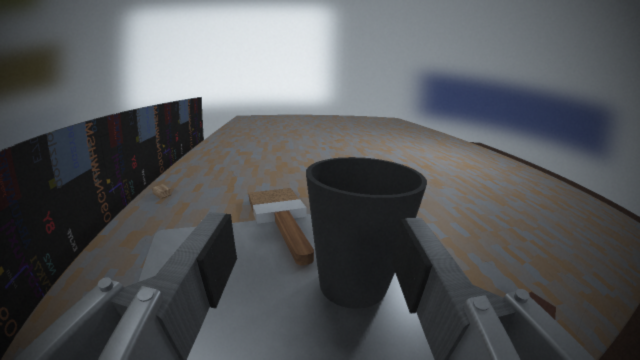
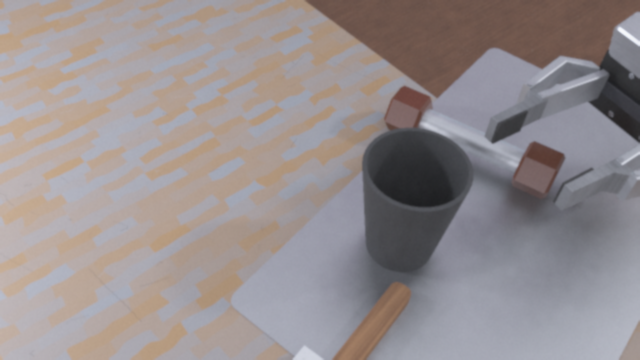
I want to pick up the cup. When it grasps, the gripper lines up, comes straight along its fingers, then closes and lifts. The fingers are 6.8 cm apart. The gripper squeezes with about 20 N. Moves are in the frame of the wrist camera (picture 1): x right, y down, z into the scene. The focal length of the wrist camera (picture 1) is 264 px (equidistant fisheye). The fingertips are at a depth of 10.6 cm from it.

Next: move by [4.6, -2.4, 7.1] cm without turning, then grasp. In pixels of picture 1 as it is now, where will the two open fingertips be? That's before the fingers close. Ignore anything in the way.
[334, 180] and [429, 183]

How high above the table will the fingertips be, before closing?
9.6 cm

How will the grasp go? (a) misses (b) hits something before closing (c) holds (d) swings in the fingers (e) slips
b

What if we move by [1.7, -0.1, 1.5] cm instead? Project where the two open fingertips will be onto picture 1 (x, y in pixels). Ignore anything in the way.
[278, 230] and [419, 232]

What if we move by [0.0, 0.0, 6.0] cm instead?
[263, 217] and [369, 220]
